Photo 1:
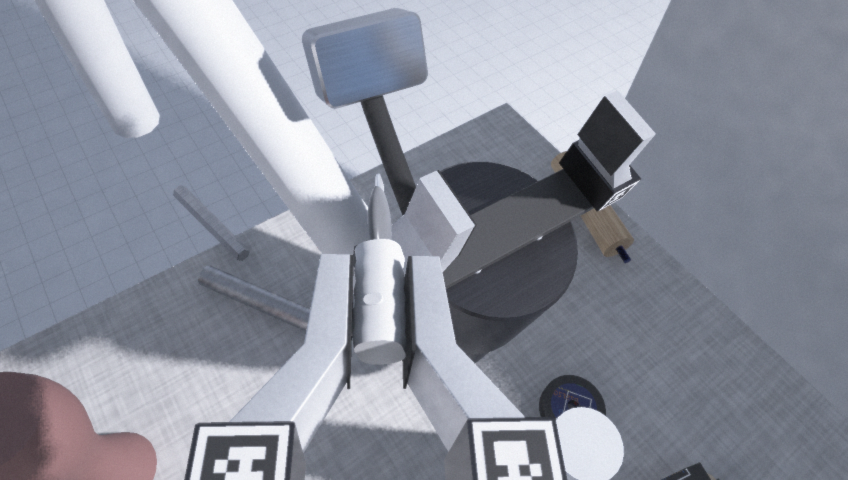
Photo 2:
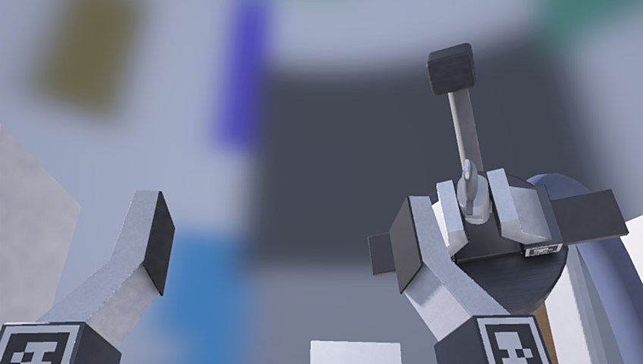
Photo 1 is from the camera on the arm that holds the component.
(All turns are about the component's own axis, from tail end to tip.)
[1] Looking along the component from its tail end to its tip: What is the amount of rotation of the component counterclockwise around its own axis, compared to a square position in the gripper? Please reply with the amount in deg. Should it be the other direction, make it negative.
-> 15

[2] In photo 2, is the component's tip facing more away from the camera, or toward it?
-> Toward
